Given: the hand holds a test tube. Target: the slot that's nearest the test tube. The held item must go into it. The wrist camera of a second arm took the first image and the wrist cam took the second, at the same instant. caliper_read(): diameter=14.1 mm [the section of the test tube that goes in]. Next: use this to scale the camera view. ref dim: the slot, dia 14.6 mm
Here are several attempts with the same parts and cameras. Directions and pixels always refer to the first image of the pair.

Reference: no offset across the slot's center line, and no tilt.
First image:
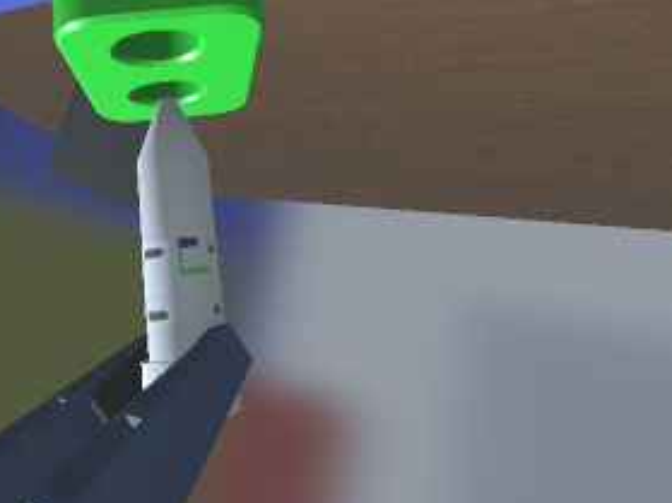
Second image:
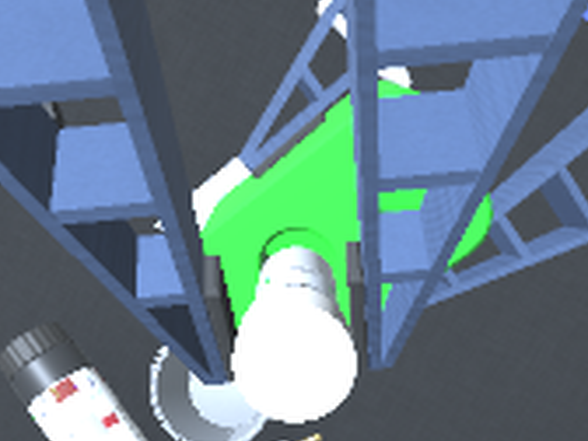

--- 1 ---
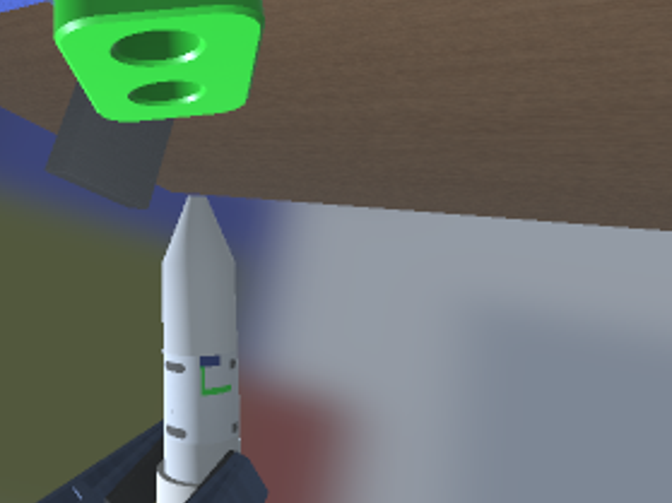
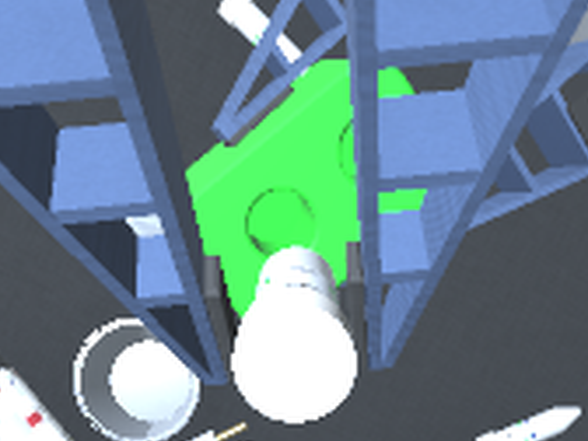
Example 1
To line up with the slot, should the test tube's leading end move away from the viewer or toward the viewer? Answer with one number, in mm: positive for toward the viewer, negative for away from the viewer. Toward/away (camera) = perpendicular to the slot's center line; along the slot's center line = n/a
2.7
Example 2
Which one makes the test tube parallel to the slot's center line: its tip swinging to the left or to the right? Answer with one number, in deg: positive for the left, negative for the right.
4
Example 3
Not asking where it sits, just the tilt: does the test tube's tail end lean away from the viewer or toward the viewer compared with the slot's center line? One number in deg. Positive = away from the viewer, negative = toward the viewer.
7
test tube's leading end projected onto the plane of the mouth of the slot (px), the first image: [187, 96]

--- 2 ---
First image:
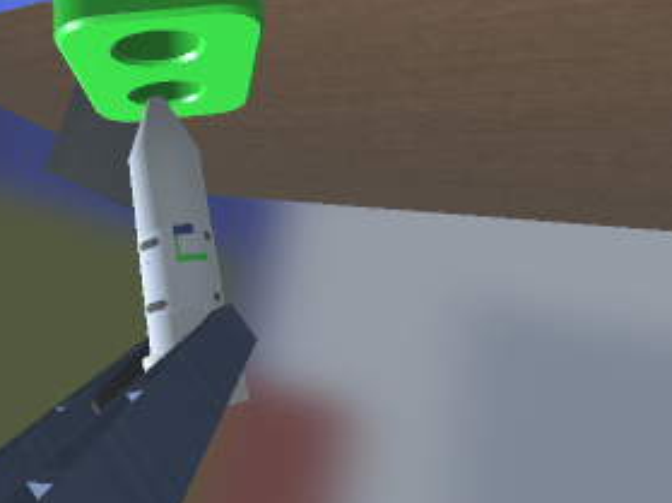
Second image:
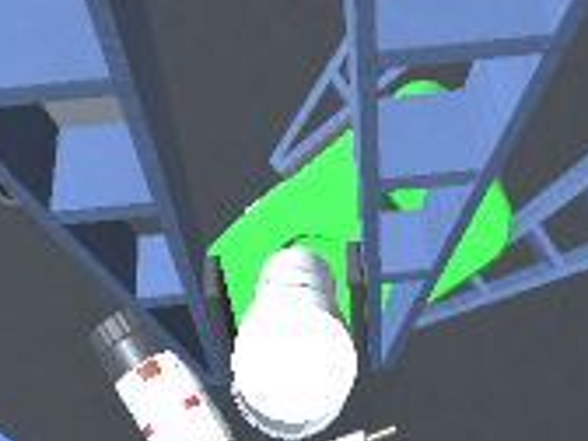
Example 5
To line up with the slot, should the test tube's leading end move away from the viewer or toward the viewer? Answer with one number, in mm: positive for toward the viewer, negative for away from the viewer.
1.8
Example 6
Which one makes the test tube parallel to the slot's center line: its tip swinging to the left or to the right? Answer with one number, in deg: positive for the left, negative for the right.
-3
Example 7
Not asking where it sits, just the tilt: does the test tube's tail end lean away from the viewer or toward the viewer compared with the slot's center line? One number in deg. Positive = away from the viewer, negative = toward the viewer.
-7
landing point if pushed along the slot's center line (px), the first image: [155, 97]

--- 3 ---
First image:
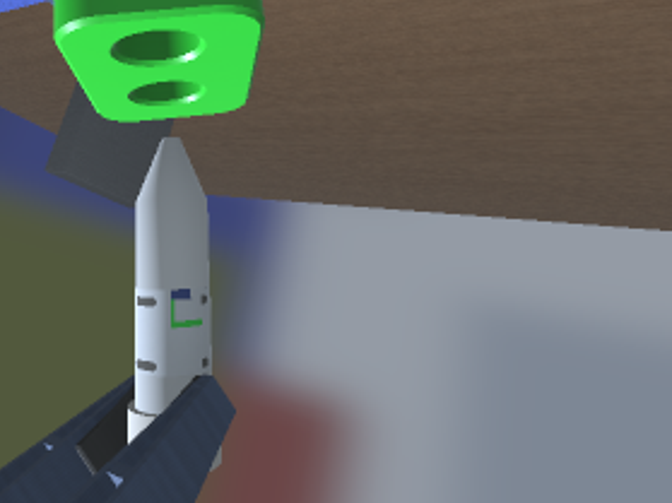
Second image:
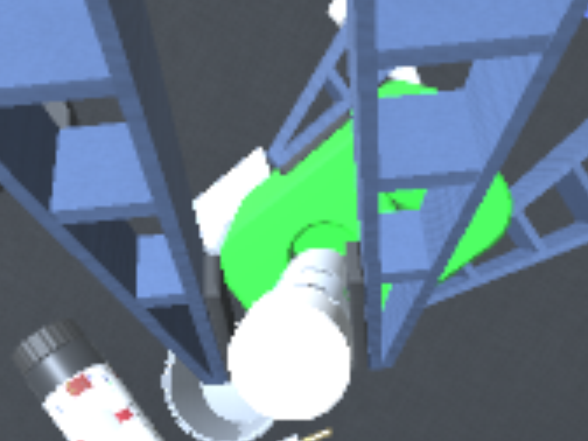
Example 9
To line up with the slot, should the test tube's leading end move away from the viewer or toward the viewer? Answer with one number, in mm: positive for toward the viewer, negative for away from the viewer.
-0.2
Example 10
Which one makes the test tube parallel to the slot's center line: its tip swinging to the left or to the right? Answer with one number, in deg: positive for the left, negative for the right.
4
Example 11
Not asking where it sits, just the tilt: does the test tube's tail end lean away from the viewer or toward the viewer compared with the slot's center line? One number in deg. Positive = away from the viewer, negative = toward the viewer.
5
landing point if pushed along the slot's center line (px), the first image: [167, 93]

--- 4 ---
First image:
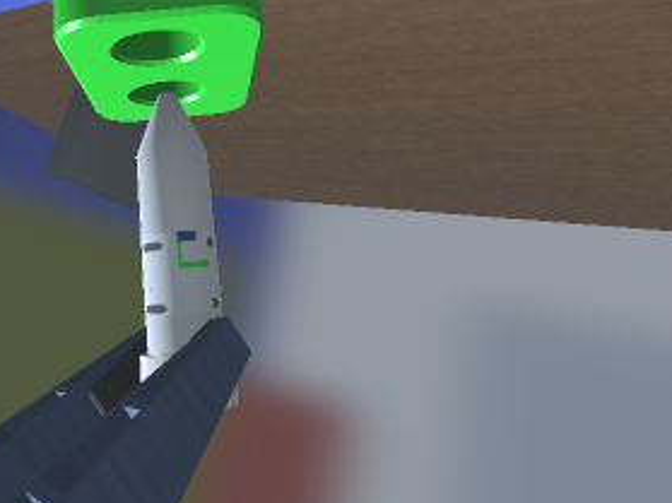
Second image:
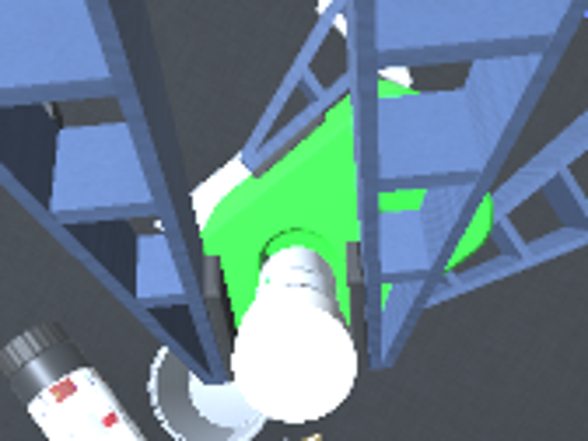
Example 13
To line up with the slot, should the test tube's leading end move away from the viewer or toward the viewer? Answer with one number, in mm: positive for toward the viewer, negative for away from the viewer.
-0.1
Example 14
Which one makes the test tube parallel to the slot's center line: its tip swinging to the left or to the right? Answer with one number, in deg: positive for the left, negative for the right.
0
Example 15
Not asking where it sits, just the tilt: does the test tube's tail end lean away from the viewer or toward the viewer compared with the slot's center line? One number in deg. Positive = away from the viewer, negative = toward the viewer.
0
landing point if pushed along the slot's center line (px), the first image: [166, 94]
